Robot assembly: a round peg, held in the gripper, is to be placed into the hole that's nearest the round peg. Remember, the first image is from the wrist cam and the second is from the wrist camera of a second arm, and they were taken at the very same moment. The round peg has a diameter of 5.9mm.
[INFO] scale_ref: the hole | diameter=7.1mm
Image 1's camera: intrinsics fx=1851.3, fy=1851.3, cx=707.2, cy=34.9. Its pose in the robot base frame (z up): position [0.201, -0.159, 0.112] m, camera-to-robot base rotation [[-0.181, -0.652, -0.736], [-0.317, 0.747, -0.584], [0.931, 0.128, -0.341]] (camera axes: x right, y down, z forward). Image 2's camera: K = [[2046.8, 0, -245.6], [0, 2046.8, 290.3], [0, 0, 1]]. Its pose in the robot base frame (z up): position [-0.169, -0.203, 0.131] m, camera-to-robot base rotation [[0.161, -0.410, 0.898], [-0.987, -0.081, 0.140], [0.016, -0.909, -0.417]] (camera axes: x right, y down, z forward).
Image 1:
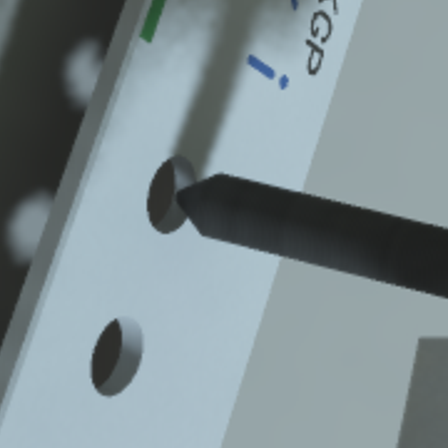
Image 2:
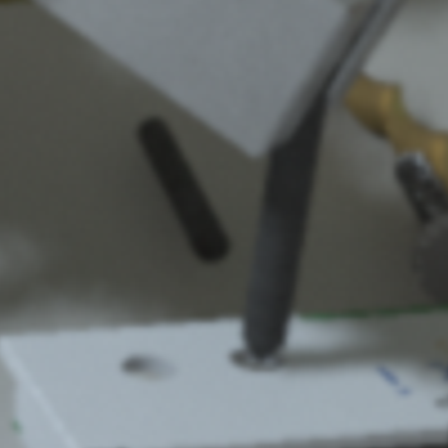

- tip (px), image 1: [178, 196]
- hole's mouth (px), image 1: [172, 194]
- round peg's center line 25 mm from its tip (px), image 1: [432, 259]
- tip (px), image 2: [259, 360]
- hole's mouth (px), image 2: [256, 359]
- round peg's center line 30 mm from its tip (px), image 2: [293, 156]
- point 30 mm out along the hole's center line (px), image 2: [285, 143]
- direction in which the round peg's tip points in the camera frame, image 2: [-0.01, 0.85, 0.53]
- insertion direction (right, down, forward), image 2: [-0.02, 0.91, 0.42]
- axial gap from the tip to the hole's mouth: 0 mm
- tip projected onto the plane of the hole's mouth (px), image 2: [259, 361]
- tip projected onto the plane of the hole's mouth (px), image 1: [176, 195]

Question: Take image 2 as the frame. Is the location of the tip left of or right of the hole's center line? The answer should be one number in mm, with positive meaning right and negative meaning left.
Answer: 0

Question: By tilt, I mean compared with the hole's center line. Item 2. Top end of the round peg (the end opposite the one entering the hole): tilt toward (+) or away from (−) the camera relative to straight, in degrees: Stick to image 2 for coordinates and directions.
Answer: 7°

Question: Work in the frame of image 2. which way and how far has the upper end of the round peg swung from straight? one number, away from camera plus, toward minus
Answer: -7°

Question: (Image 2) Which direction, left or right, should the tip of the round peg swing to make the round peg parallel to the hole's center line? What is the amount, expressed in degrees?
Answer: right, 2°

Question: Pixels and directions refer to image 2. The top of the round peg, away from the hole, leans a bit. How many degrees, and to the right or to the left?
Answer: 2° to the right

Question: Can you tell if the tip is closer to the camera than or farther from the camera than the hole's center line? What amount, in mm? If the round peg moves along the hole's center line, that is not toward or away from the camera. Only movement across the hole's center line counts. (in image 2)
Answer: closer, 1 mm
